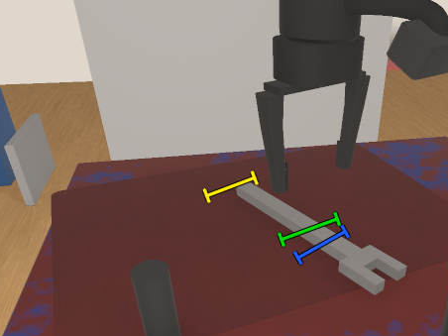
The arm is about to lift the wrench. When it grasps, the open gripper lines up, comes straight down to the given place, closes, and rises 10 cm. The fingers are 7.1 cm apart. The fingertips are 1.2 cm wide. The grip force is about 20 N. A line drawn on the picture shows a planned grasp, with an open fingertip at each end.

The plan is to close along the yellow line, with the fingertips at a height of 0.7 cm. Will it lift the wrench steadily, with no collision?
No.
